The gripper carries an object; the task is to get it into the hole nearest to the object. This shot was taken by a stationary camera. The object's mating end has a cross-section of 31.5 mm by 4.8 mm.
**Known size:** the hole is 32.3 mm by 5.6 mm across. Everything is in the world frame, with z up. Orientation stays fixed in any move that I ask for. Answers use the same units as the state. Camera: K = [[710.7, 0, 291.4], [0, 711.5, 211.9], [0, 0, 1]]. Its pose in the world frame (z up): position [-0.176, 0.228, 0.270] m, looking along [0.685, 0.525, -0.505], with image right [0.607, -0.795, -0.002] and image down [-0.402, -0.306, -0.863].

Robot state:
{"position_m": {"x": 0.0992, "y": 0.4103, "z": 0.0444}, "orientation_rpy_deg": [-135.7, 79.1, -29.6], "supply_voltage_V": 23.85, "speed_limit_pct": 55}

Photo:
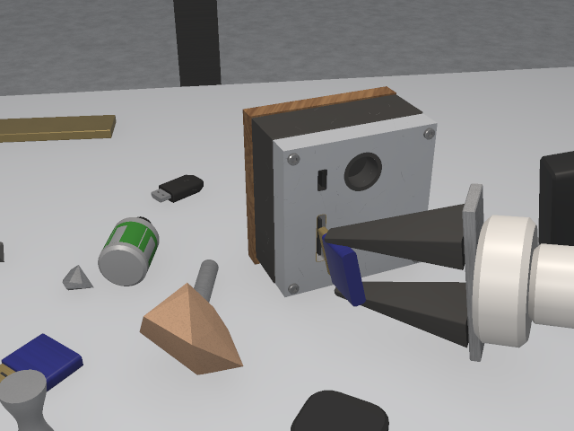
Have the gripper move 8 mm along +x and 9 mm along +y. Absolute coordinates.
{"x": 0.1072, "y": 0.4193, "z": 0.0444}

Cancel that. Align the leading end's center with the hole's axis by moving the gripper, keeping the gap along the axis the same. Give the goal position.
{"x": 0.1011, "y": 0.4092, "z": 0.0449}

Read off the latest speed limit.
55%
